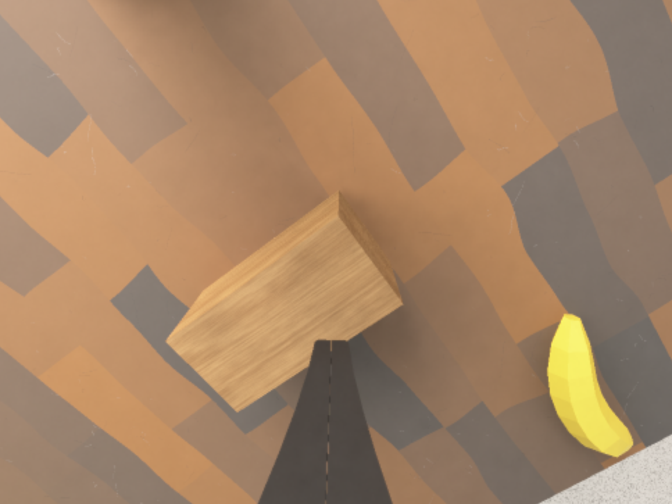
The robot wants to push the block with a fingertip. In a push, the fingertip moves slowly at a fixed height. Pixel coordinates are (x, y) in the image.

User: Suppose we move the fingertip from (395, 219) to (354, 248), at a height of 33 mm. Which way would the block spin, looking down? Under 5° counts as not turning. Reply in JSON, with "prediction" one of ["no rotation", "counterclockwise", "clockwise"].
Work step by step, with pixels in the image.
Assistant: In the image, it goes mostly left.
The center of mass is at (290, 296).
The push's line passes through the center of mass.
Pushing left, through the center of mass, slides it with almost no turn.
Answer: {"prediction": "no rotation"}
